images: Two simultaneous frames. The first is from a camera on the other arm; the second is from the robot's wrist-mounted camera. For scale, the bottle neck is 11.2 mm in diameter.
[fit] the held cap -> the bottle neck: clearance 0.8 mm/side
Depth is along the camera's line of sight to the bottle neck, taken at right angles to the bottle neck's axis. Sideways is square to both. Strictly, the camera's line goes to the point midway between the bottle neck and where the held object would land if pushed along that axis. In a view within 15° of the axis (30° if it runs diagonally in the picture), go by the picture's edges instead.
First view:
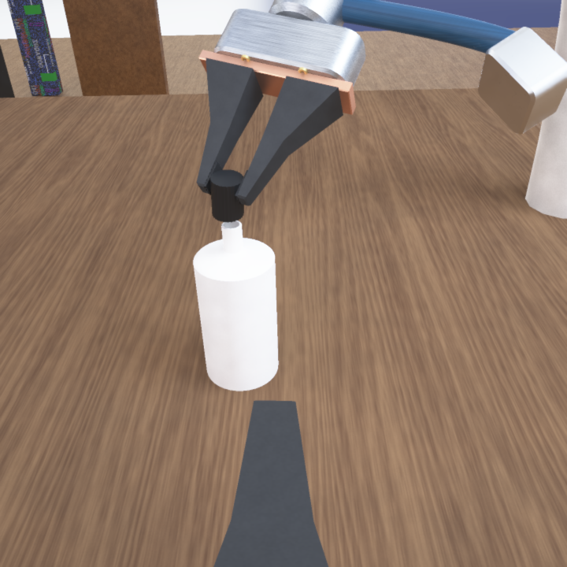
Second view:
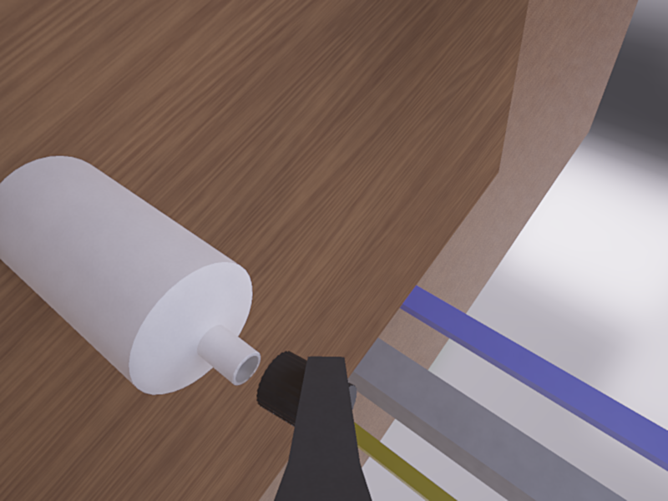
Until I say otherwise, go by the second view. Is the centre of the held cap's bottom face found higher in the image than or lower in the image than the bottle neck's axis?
Higher
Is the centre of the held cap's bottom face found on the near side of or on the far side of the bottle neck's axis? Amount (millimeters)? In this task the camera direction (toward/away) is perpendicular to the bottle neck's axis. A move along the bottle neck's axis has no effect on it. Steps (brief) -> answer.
The second view: leading end at [275, 378], bottle neck at [247, 369]
The first view: leading end at [228, 213], bottle neck at [231, 224]
Let g be the gap along the axis, d the offset away from the second view's camera, and s the offset downward in the second view
s ≈ -2.9 mm
In the second view it looks 8.2 mm out along the axis: 0.9 g + 0.43 d = 8.2
In the first view it looks -1.4 mm across the axis (right is positive): -1.0 d + 0.07 s = -1.4
Solving: g = 8.5 mm, d = 1.2 mm
Answer: Far side, 1.2 mm
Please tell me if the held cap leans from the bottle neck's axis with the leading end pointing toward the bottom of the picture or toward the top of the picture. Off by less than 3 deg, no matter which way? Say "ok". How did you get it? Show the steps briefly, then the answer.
Leading end at [275, 378]
10 mm back along its center line: [304, 394]
If it were straight, that would be at [302, 399]
The difference has a component of 4.8 px toward the top of the picture
At about 3.72 px/mm, that's 4.8 / 3.72 = 1.3 mm
Its back end leans asin(1.3 / 10) = 7° that way, so its leading end points toward the bottom of the picture
Answer: Down
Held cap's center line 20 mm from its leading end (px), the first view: [227, 181]
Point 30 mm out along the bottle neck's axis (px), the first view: [227, 174]
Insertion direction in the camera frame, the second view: [-0.78, -0.46, 0.43]
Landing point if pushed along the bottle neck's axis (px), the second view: [254, 362]
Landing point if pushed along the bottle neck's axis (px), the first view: [229, 227]
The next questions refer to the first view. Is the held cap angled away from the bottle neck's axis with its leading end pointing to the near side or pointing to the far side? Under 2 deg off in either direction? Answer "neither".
Far side
